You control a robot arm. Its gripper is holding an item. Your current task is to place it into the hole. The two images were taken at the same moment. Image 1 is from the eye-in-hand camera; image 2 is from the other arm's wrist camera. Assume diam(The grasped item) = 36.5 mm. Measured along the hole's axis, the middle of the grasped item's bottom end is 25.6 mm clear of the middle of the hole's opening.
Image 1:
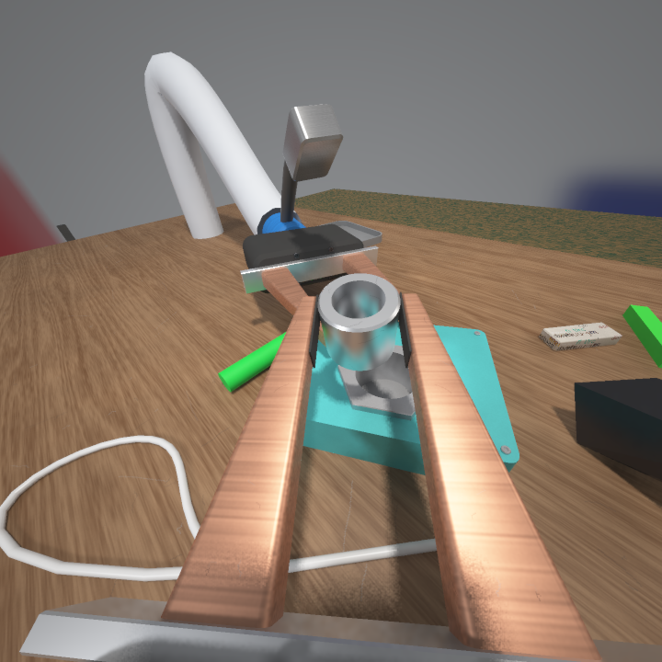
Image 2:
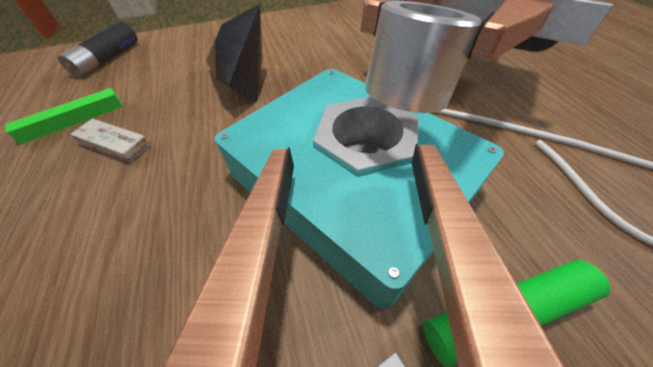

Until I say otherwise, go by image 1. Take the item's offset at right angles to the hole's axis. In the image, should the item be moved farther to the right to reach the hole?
Yes
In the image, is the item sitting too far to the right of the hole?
No
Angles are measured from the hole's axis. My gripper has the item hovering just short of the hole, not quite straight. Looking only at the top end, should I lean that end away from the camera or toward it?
Away from the camera.
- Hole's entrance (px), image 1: (386, 372)
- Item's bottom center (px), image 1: (359, 340)
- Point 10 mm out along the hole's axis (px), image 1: (387, 360)
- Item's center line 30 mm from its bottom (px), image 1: (358, 300)
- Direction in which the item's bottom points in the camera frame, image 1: [0.10, 0.63, 0.77]
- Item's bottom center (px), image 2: (405, 93)
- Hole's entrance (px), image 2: (367, 127)
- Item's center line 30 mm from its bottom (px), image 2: (430, 14)
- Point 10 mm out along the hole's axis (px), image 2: (369, 112)
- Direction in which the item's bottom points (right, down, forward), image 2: [-0.11, 0.75, 0.65]
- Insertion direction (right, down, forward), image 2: [0.03, 0.61, 0.79]
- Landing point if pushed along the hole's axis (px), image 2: (395, 136)
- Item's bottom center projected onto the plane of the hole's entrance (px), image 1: (360, 373)
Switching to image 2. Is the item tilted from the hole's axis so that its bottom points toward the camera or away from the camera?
Toward
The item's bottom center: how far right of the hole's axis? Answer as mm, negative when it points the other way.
15.2
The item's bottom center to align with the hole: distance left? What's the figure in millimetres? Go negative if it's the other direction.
15.2
